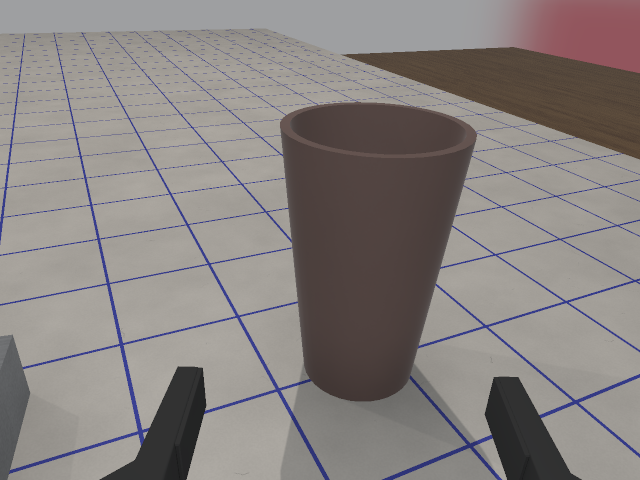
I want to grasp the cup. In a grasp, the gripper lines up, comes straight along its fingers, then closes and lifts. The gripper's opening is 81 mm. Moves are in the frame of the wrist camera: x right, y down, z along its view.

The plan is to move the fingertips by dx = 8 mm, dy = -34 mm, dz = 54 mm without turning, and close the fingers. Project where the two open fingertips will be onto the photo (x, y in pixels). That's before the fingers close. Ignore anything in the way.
[255, 259] and [464, 266]

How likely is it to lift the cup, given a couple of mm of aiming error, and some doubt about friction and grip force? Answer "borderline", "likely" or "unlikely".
borderline
